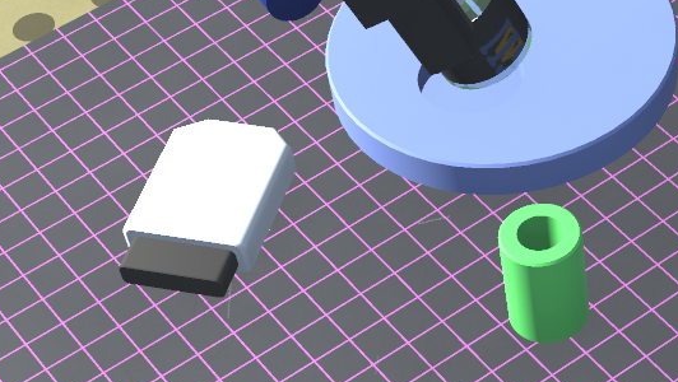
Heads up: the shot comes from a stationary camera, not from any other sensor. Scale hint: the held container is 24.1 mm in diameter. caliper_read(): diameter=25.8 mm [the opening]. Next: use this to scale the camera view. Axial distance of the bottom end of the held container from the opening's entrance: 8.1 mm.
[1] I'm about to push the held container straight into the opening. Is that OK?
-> No. Tilt the held container's top 20° to the right and 3° further from the camera, pivoting on its bottom. Move the held container 5.2 mm to the left and 2.0 mm further from the camera. Then guide it straight in.
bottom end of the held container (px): (489, 53)
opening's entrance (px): (470, 75)
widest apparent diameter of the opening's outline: 106 px
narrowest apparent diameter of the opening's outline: 74 px
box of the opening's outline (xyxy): [417, 38, 523, 113]
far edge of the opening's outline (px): (465, 39)
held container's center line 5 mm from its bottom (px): (480, 40)
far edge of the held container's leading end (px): (484, 23)
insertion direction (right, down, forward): [0.05, 0.62, 0.78]
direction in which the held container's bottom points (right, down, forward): [0.39, 0.50, 0.78]
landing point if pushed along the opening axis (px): (492, 78)
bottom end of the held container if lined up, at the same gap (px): (466, 50)
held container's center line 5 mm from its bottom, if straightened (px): (487, 37)
